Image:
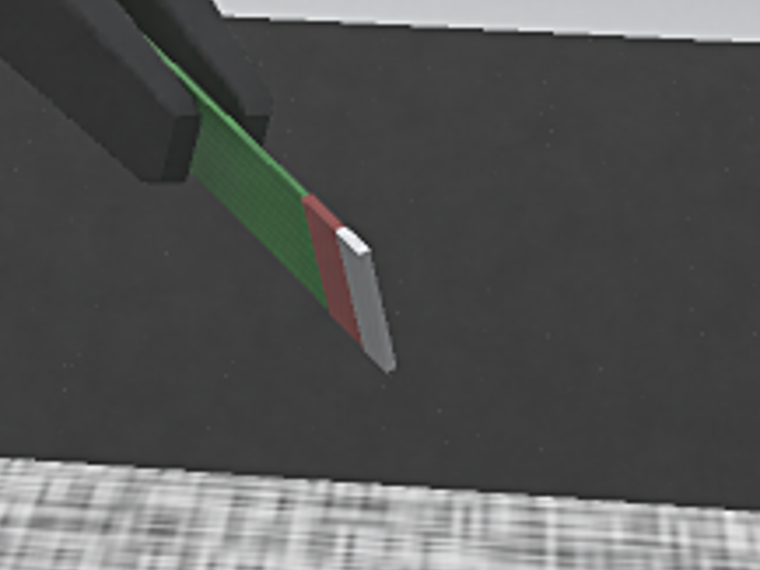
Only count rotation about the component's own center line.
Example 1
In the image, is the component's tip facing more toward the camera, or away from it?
Toward
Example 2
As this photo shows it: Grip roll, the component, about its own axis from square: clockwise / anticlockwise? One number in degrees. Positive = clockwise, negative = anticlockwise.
-26
